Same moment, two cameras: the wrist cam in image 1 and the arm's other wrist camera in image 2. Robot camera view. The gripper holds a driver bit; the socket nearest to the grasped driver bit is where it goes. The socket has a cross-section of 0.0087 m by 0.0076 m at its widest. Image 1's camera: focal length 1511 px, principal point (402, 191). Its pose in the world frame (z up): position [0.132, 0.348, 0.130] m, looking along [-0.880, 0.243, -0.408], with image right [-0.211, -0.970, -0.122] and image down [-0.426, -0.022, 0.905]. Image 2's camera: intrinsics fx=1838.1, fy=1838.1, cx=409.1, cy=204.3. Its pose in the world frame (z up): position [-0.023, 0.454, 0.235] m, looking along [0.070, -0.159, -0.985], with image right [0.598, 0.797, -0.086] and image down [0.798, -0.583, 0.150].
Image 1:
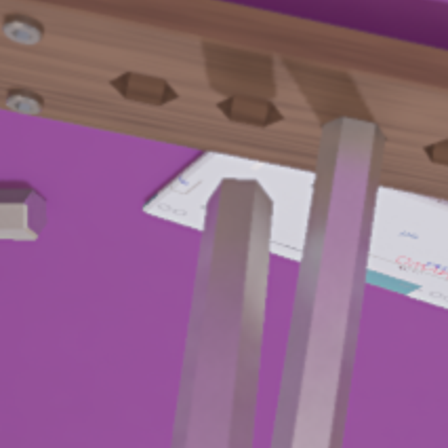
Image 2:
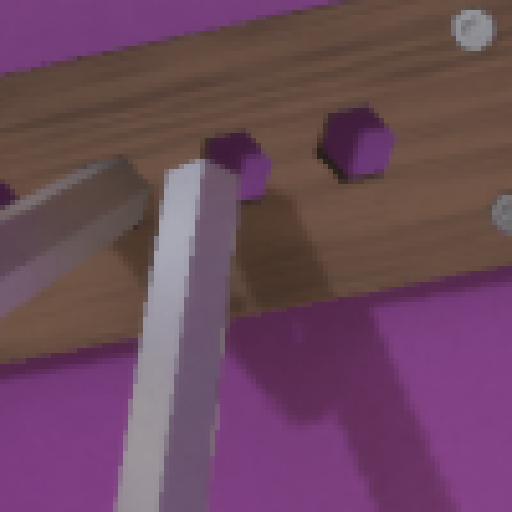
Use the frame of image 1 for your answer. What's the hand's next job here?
Tilt the driver bit's back end 2° to the left and 29° further from the camera, pivoting on its tip. Turn it 12° clockwise, as seen from its back end. Shift the driver bit 1 mm to the left. Then guide it straight in.
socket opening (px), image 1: (250, 111)
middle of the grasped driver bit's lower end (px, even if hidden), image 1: (240, 198)
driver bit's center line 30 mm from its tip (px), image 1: (219, 375)
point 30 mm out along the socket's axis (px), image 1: (207, 342)
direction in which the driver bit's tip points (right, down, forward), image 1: [-0.01, -0.61, 0.79]
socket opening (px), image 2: (232, 170)
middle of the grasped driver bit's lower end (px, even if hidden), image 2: (203, 187)
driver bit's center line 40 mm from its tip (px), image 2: (165, 486)
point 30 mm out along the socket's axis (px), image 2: (170, 215)
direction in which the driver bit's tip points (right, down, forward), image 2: [-0.01, -0.61, 0.79]
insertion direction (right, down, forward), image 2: [0.09, -0.15, 0.98]
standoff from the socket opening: 12 mm
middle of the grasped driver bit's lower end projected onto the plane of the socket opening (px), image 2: (225, 171)
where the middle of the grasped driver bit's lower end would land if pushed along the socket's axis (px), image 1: (256, 112)
